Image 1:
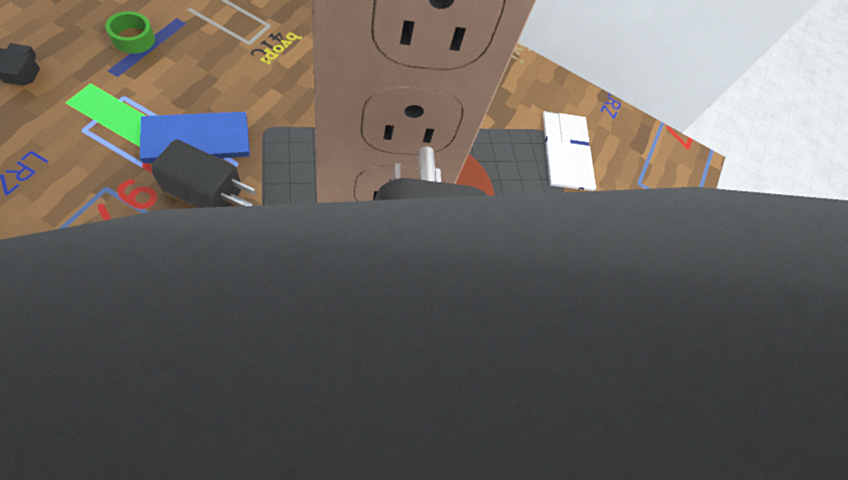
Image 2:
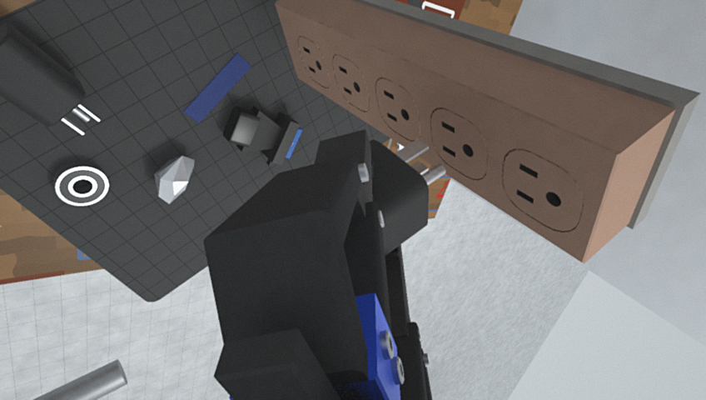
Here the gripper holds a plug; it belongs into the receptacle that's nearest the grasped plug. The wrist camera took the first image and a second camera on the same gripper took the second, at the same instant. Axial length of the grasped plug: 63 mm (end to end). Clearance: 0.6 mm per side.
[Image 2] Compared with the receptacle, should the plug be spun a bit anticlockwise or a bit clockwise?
anticlockwise

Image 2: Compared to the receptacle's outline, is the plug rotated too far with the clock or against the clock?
with

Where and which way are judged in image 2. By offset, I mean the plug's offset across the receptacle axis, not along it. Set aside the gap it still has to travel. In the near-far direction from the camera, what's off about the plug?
It's too far from the camera.
